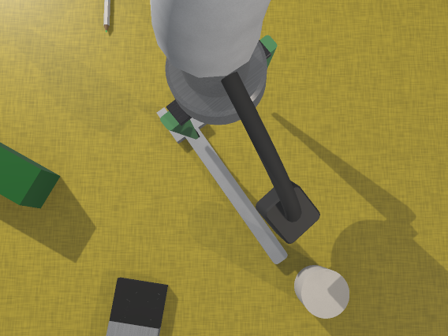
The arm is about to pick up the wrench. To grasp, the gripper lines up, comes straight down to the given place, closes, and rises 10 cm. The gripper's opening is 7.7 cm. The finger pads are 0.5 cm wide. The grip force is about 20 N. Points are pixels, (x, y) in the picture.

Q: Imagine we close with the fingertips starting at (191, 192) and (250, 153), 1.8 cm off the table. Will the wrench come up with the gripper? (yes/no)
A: no
